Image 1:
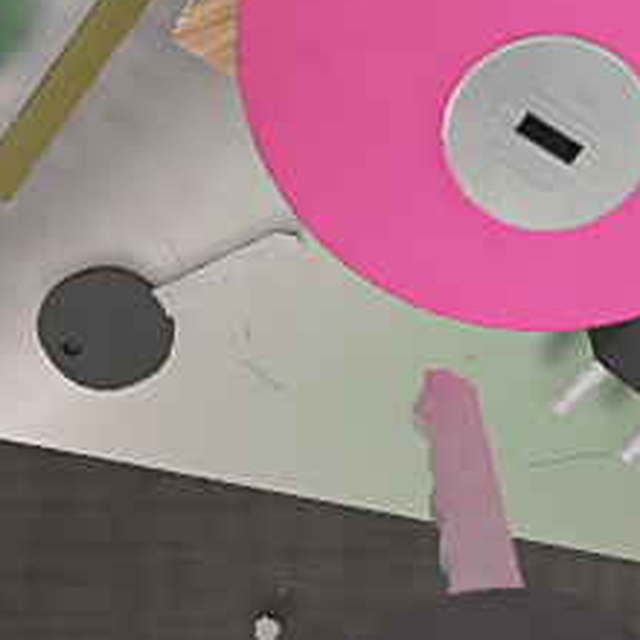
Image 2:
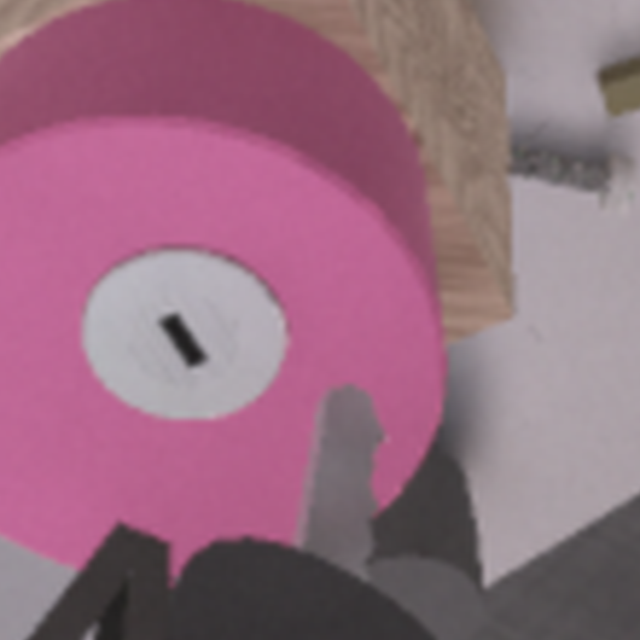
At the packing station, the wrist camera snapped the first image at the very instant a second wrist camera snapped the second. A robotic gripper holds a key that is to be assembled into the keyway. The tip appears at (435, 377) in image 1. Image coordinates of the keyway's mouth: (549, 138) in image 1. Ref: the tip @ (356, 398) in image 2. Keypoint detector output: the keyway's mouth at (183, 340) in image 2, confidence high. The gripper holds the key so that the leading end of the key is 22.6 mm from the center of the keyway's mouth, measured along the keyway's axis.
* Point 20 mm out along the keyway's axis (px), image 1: (560, 218)
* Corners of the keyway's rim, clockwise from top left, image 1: (528, 111), (584, 146), (570, 165), (513, 130)
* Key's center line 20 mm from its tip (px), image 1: (462, 509)
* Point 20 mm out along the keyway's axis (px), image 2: (168, 448)
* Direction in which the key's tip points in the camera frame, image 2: [0.10, -0.38, 0.92]
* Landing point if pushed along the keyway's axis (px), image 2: (353, 277)
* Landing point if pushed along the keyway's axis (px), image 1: (437, 272)
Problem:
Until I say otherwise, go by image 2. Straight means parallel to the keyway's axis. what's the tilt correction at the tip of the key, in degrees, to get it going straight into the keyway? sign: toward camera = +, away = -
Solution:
+8°
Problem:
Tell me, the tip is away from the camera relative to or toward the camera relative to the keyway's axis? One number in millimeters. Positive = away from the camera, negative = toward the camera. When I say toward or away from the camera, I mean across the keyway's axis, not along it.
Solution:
-10
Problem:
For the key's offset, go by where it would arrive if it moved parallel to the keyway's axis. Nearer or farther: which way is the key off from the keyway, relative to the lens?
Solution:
Nearer
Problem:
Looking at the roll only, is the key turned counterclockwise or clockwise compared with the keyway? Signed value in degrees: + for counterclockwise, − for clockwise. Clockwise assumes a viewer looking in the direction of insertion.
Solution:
+33
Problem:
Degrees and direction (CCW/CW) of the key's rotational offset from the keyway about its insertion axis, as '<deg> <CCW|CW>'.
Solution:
33 CCW
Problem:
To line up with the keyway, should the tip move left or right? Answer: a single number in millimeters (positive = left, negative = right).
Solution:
+19
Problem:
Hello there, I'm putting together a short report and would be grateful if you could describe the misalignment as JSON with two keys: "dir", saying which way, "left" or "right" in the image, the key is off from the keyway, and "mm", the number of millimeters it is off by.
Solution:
{"dir": "right", "mm": 19}
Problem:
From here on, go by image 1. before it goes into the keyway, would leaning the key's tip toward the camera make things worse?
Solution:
yes
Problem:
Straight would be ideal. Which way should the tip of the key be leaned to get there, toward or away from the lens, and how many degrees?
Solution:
Away from the lens, 5°
